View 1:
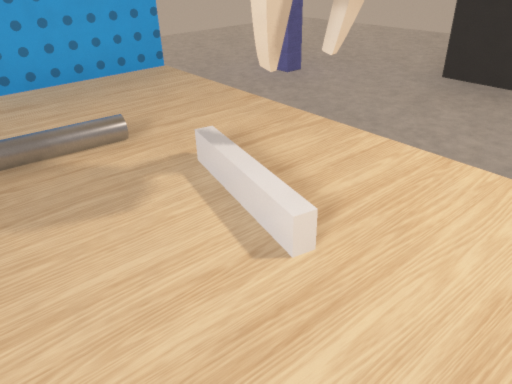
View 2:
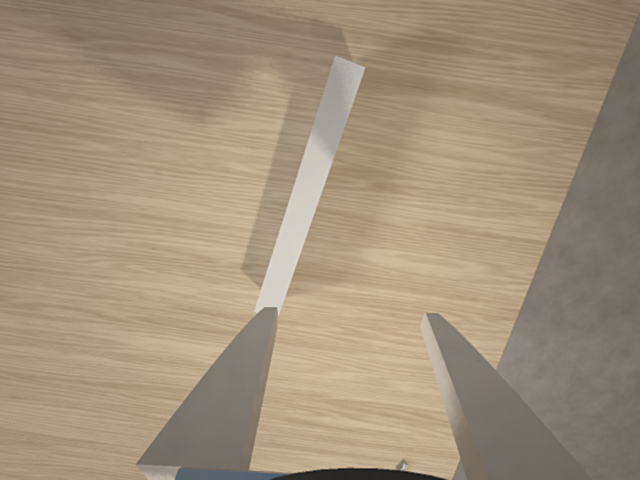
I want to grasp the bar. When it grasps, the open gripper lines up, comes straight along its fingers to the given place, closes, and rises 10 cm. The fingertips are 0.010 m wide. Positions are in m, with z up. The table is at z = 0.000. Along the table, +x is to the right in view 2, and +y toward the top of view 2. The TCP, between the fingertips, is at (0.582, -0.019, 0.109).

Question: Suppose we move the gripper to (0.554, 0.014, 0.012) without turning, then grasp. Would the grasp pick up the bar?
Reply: Yes.
